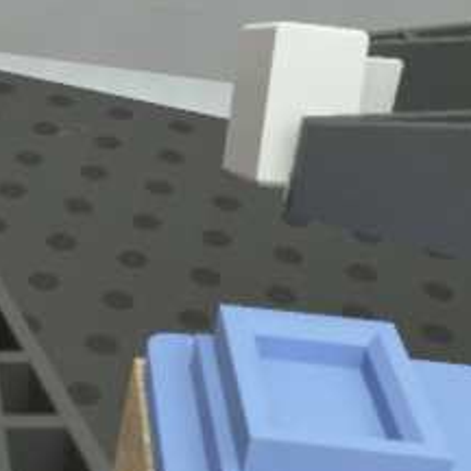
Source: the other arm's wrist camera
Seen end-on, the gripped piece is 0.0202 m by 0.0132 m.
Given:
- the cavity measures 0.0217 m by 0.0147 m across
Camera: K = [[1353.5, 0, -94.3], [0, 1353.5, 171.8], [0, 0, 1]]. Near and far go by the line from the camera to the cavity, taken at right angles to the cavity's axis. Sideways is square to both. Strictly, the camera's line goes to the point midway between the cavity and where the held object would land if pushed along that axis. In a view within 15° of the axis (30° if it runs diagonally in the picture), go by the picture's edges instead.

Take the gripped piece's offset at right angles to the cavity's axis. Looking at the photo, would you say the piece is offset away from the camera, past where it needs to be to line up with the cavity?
Yes
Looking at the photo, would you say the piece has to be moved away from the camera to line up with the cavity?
No
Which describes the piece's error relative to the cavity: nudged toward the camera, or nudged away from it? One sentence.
It's nudged away from the camera.
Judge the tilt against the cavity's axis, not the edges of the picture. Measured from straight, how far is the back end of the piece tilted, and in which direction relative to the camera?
20°, away from the camera
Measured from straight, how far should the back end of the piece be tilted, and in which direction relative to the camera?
20°, toward the camera
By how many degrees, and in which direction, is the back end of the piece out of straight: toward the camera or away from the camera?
20°, away from the camera
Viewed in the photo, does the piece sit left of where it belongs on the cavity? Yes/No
Yes
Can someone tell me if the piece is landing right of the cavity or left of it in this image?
It's landing left of it.
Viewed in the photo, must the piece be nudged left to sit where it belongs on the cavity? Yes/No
No
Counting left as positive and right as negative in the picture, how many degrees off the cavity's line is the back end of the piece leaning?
5°
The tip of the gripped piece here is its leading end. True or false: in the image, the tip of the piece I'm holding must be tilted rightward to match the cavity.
False
